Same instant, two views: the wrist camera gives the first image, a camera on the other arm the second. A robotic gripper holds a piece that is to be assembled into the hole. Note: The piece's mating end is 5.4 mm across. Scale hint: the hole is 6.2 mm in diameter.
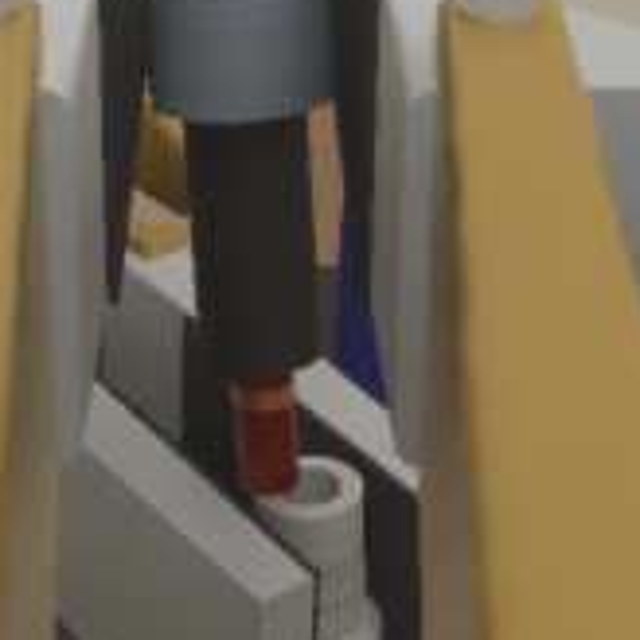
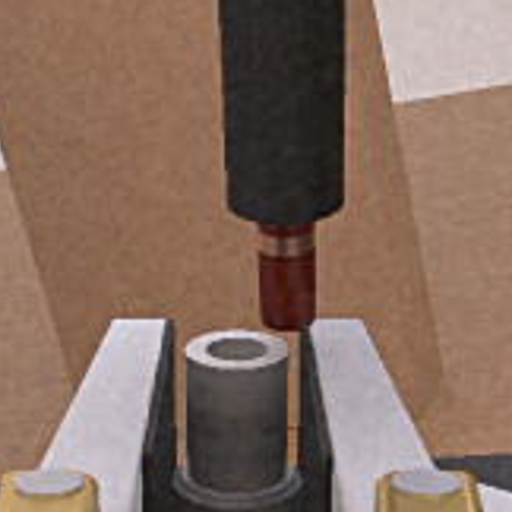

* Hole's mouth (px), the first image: (308, 486)
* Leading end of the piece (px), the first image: (269, 483)
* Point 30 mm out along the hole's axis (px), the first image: (302, 179)
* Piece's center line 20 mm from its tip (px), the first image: (254, 266)
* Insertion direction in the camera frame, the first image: [0.03, 0.96, 0.27]
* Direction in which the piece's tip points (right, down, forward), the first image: [0.07, 0.99, 0.15]
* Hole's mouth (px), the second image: (237, 349)
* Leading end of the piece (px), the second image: (288, 319)
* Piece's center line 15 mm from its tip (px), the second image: (285, 171)
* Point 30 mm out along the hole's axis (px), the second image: (237, 26)
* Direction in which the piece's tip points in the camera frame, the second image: [0.04, 0.85, 0.53]
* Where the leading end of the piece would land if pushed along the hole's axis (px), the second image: (287, 346)
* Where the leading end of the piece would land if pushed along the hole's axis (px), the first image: (270, 509)
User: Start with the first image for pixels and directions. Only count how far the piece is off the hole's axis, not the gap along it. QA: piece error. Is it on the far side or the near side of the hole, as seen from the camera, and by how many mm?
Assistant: Near side, 4 mm
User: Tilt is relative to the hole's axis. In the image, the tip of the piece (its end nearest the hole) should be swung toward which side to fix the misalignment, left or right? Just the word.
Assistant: left
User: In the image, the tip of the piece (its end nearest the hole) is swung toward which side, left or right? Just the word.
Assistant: right
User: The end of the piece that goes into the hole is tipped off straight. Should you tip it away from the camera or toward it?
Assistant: away
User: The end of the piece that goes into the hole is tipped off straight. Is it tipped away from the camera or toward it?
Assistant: toward
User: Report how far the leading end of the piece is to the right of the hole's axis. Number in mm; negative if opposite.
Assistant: -3
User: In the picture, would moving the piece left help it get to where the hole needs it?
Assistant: No
